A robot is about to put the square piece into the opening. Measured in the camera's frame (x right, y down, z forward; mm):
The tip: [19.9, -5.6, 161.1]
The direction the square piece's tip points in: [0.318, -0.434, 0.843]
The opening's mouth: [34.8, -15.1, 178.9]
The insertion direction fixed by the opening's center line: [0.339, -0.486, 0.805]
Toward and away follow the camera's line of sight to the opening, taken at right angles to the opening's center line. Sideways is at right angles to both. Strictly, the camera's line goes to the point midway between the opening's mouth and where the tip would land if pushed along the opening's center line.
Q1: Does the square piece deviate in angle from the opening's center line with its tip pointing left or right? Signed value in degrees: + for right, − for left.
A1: 0
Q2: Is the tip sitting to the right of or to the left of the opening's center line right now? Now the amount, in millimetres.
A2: 7 mm left
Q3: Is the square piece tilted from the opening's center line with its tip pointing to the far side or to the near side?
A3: Far side
